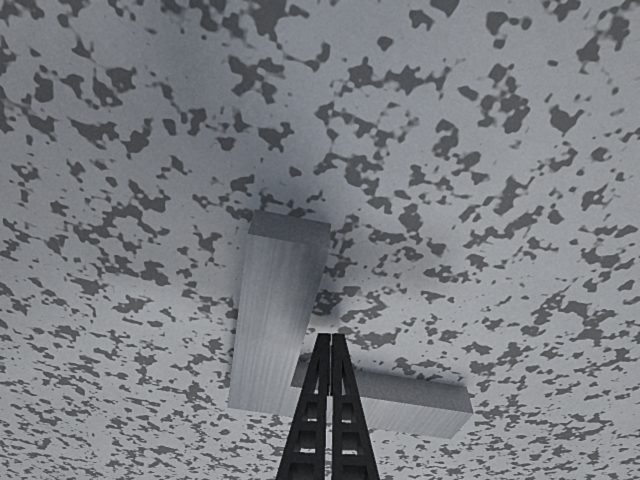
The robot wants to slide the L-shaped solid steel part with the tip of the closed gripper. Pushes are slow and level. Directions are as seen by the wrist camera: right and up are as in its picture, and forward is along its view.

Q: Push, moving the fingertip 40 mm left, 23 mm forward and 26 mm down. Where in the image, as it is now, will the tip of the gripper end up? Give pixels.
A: (228, 391)

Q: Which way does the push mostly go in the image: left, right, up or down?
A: left

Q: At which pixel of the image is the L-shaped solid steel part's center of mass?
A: (321, 364)

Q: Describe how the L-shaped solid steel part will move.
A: It slides, and turns counterclockwise by about 30° (seen from above).

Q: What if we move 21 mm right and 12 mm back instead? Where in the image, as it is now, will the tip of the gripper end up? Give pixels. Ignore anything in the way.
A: (400, 349)
